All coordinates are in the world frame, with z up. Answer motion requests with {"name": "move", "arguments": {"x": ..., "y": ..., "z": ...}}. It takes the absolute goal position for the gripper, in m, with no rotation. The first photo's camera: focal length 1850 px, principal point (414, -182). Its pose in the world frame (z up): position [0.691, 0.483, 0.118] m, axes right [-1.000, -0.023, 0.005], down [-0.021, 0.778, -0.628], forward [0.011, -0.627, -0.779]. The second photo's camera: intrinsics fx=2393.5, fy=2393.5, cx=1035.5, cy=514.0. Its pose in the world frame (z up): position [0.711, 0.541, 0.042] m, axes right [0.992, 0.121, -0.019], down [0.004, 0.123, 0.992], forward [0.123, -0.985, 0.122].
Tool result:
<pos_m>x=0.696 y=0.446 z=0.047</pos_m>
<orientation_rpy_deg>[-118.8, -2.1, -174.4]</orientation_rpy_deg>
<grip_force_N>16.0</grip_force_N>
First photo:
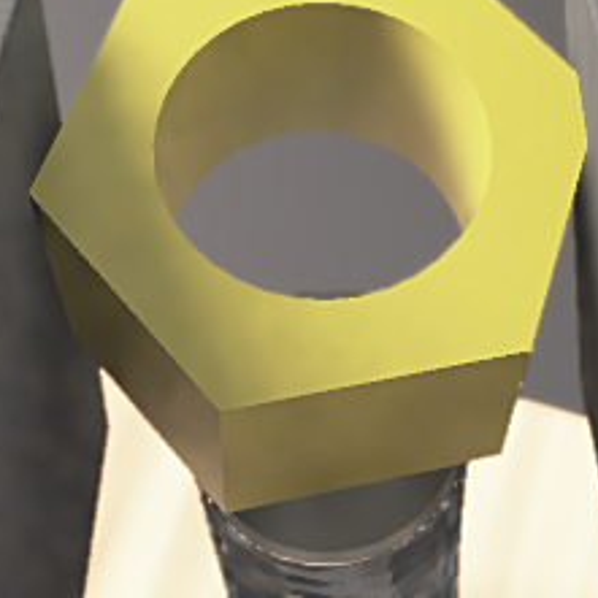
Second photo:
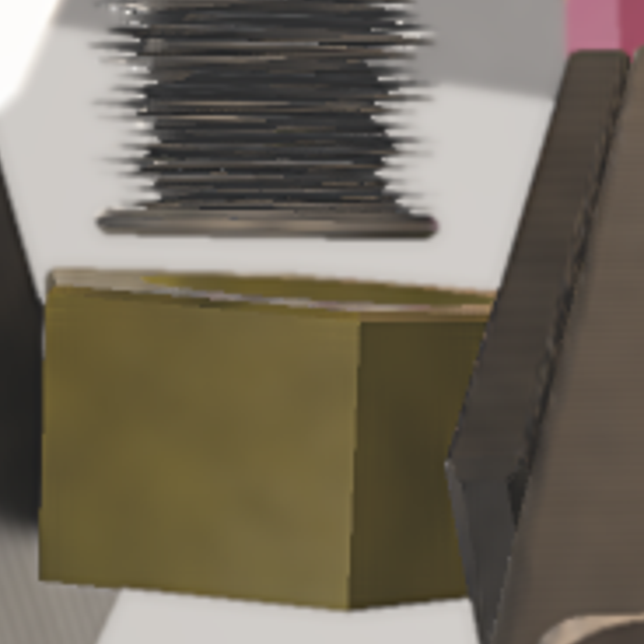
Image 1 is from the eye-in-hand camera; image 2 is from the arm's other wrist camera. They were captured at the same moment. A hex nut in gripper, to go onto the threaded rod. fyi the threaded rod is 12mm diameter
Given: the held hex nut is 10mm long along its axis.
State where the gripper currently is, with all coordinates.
x=0.696 y=0.446 z=0.047

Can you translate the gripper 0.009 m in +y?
{"name": "move", "arguments": {"x": 0.696, "y": 0.455, "z": 0.047}}
